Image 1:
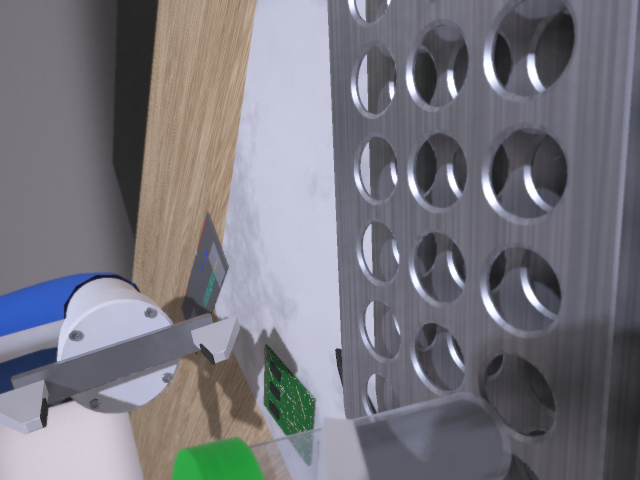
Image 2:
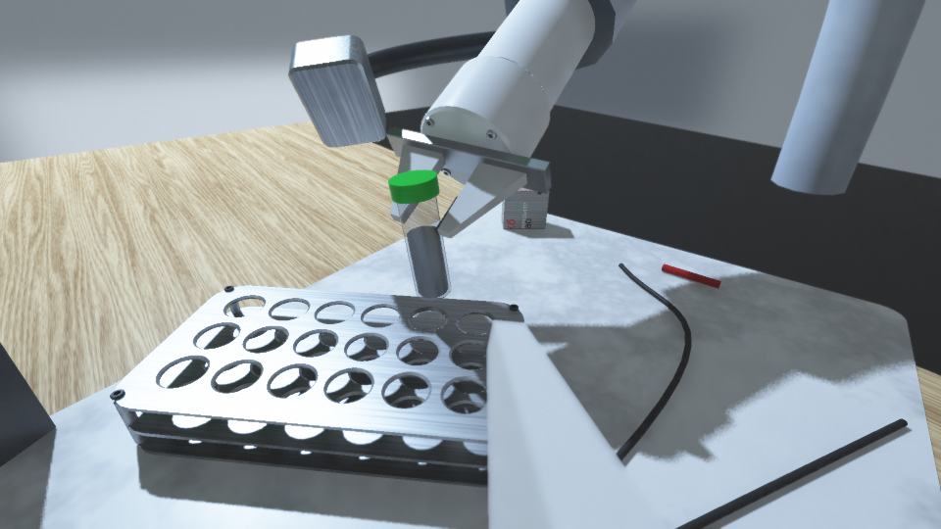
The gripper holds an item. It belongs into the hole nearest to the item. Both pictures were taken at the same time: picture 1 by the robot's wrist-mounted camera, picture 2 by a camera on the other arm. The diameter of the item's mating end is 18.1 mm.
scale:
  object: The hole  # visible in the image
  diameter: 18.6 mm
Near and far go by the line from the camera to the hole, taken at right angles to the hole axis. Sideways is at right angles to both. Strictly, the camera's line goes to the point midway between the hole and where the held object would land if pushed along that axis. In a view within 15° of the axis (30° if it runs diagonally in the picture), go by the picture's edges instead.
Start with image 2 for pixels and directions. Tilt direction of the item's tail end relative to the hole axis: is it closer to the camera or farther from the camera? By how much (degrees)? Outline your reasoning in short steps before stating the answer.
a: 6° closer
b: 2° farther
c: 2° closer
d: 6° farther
If it were straight, the item would be seen about 57° from end-on
It's seen about 59° from end-on
Its tail end leans 59 - 57 = 2° farther from the camera, so its tip points closer to the camera
Answer: b
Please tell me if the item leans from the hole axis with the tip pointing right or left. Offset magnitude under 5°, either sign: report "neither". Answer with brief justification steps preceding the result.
Tip at [434, 292]
50 mm back along its center line: [416, 198]
If it were straight, that would be at [430, 198]
The difference has a component of 14.3 px left
At about 2.24 px/mm, that's 14.3 / 2.24 = 6.4 mm
Its tail end leans asin(6.4 / 50) = 7° that way, so its tip points right
Answer: Right
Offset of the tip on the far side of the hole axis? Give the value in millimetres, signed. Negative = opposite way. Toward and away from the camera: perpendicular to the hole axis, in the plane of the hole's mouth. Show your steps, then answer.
Image 2: tip at [434, 292], hole at [428, 318]
Image 1: tip at [477, 436], hole at [514, 396]
Let g be the gap along the axis, d the offset away from image 2's camera, and s the offset to the right in image 2
s ≈ 3.5 mm
In image 2 it looks 13.1 mm out along the axis: 0.8 g + 0.6 d - 0.01 s = 13.1
In image 1 it looks 10.7 mm out along the axis: 0.7 g - 0.61 d + 0.36 s = 10.7
Solving: g = 15.1 mm, d = 1.8 mm
Answer: 1.8
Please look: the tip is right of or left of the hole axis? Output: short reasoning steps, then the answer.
Tip at [434, 292], hole at [428, 318]
Gap along the axis ≈ 15.0 mm
Pushed straight in, it lands at [434, 316]
Its miss has a component of 6.8 px right
Scale that way ≈ 1.94 px/mm
Offset = 6.8 / 1.94 = 3.5 mm
Answer: Right
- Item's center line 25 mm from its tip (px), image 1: [382, 467]
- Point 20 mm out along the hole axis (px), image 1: [451, 425]
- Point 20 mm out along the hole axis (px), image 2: [426, 285]
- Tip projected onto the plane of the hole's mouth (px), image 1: [524, 413]
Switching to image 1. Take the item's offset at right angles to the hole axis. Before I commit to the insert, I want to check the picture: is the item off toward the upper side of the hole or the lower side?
It's off toward the lower side in the picture.
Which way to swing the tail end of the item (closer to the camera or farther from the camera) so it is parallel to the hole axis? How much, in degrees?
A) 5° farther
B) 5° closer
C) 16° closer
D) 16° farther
A
